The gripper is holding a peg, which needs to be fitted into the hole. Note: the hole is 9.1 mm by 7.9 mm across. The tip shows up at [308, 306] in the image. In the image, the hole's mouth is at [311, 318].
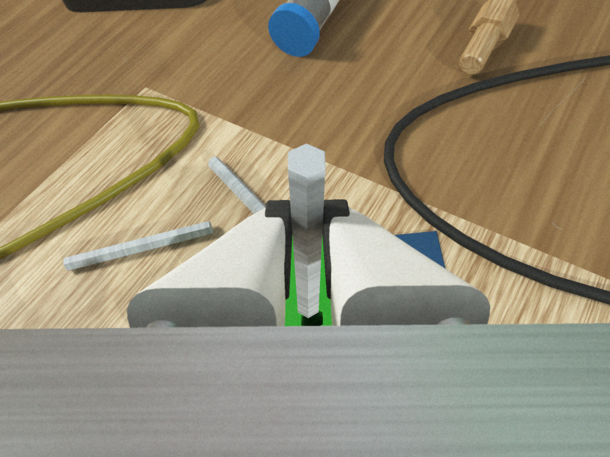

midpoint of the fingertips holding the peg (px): [307, 213]
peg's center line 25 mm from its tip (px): [307, 276]
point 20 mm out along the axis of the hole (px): [306, 297]
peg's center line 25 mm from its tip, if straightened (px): [299, 274]
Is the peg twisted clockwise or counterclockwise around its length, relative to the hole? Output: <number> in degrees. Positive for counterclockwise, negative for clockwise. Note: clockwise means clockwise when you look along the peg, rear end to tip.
0
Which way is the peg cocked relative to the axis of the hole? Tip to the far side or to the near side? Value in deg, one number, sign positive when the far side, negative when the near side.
3
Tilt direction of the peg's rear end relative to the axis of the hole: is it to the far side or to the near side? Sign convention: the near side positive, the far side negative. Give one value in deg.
3
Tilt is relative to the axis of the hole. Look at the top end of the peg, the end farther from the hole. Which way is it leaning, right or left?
Right
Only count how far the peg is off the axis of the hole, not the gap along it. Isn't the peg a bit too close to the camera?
Yes
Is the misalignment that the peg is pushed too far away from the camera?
No
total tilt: 6°
